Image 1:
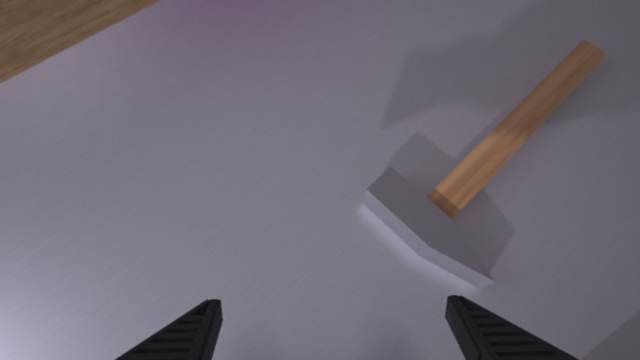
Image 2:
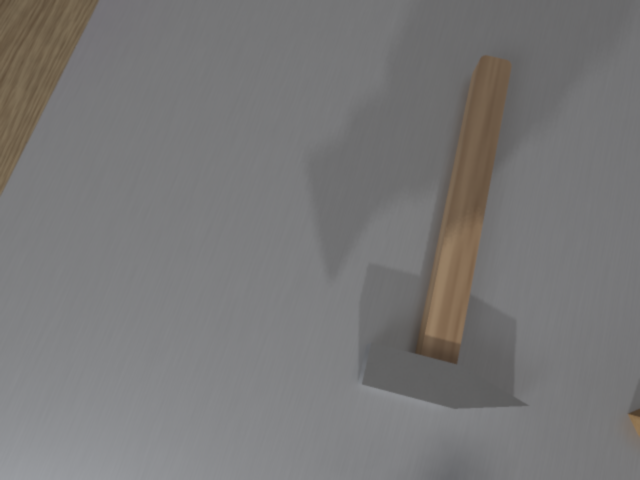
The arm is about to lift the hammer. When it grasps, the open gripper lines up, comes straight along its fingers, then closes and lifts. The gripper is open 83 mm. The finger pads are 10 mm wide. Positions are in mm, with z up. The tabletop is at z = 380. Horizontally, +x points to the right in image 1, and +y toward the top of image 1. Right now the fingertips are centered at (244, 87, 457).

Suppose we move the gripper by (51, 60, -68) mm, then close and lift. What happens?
It's held firmly, and lifts cleanly.

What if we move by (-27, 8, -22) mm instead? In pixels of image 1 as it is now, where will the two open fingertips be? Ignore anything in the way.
(169, 296) and (365, 293)

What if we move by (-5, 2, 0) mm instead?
(208, 303) and (431, 299)

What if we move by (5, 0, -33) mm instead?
(248, 319) and (434, 316)

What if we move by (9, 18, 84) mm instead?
(192, 162) and (613, 160)

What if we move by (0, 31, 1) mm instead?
(229, 227) and (436, 225)

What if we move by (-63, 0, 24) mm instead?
(0, 300) and (270, 295)

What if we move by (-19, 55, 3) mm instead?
(187, 171) and (385, 170)

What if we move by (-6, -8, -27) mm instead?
(217, 337) and (413, 333)
